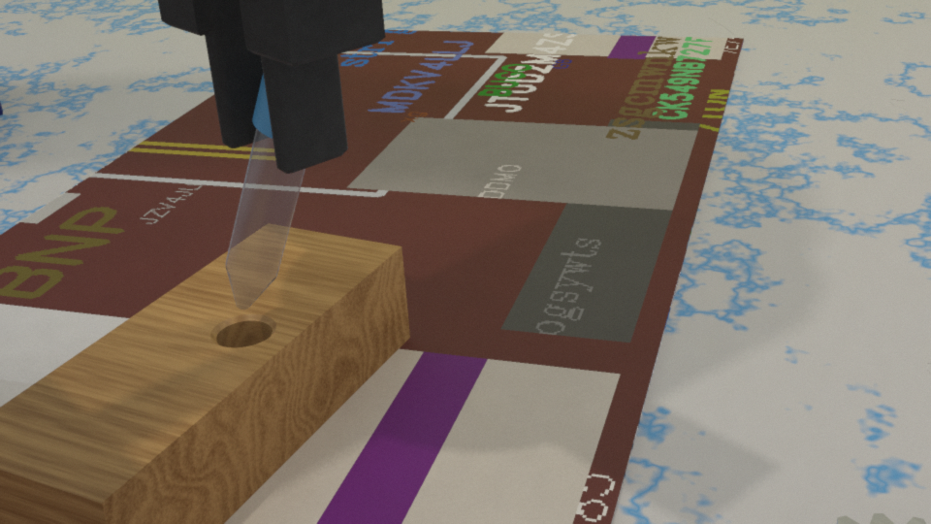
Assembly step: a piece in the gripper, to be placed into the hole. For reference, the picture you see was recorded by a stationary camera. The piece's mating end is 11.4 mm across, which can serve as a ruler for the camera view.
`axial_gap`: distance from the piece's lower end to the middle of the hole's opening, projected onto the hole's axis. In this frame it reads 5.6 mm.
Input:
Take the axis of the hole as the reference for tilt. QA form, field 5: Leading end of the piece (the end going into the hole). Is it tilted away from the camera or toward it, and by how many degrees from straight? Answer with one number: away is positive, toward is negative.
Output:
11°

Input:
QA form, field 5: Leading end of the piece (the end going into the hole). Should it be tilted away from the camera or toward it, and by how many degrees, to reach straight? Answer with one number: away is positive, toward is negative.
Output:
-11°

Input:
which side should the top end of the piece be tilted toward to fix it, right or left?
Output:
left

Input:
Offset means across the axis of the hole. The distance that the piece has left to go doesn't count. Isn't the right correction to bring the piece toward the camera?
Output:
Yes

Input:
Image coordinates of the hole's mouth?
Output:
(243, 330)

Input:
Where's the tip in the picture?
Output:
(242, 305)

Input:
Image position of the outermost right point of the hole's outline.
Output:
(271, 325)

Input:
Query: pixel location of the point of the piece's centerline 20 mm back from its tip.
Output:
(260, 231)

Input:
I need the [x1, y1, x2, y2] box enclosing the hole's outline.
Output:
[215, 316, 271, 345]

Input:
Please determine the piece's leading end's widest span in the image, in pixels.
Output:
13 px

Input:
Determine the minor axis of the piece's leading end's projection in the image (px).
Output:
8 px

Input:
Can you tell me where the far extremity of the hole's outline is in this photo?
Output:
(241, 317)

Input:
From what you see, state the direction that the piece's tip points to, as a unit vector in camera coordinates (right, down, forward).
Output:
[-0.30, 0.81, 0.51]
